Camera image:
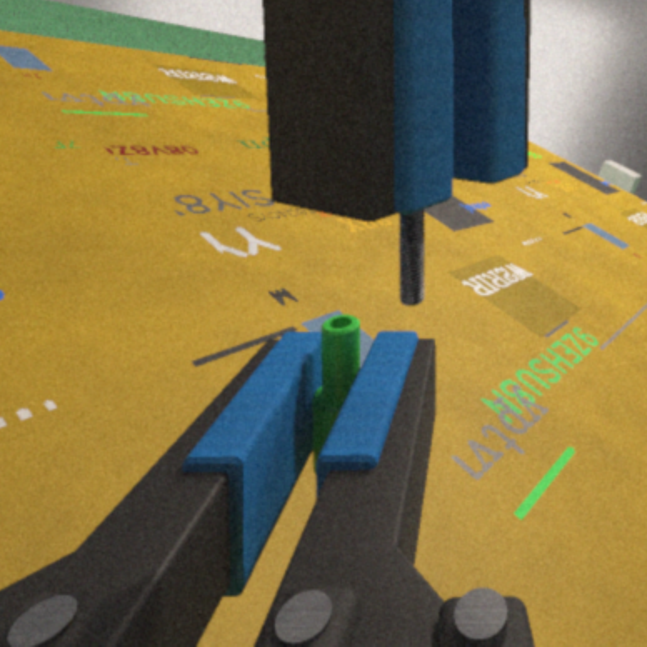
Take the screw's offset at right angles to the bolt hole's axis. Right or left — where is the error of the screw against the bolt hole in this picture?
Right
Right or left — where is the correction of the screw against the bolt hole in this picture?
Left
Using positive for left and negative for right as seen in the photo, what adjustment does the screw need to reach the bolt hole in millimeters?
+9.6 mm
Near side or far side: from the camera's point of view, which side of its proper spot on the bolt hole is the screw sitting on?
Near side
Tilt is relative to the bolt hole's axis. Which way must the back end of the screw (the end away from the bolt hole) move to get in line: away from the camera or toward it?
Away from the camera
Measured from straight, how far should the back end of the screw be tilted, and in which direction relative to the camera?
9°, away from the camera
